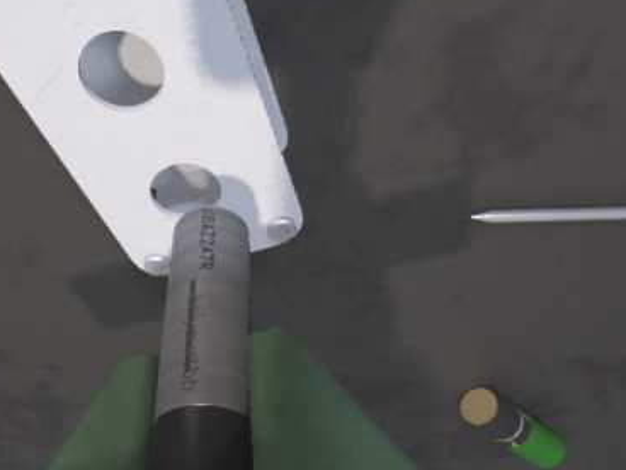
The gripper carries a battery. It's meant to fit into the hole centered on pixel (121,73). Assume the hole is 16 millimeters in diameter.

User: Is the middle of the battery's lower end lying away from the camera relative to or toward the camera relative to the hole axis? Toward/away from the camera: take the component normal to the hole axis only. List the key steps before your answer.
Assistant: Tip at [211, 234], hole at [121, 73]
Gap along the axis ≈ 21.0 mm
Pushed straight in, it lands at [210, 167]
Its miss has a component of 84.1 px away from the camera
Scale that way ≈ 4.38 px/mm
Offset = 84.1 / 4.38 = 19.2 mm
So: away

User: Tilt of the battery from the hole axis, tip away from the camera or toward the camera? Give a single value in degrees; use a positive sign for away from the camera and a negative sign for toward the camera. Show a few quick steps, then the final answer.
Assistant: If it were straight, the battery would be seen about 43° from end-on
It's seen about 43° from end-on
Its tail end leans 43 - 43 = 0°
So: 0

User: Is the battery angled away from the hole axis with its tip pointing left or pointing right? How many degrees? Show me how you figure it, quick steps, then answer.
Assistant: Tip at [211, 234]
30 mm back along its center line: [206, 370]
If it were straight, that would be at [213, 369]
The difference has a component of 6.8 px left
At about 6.54 px/mm, that's 6.8 / 6.54 = 1.0 mm
Its tail end leans asin(1.0 / 30) = 2° that way, so its tip points right
So: 2° right

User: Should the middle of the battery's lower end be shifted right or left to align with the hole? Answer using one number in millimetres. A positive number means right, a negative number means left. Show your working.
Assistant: Tip at [211, 234], hole at [121, 73]
Gap along the axis ≈ 21.0 mm
Pushed straight in, it lands at [210, 167]
Its miss has a component of 95.0 px right
Scale that way ≈ 5.02 px/mm
Offset = 95.0 / 5.02 = 18.9 mm
So: -18.9

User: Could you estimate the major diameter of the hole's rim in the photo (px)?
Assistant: 89

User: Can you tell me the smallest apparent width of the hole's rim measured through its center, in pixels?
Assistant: 78

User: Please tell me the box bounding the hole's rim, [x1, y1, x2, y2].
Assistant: [78, 30, 164, 111]

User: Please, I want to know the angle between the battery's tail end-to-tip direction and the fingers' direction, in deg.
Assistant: 2
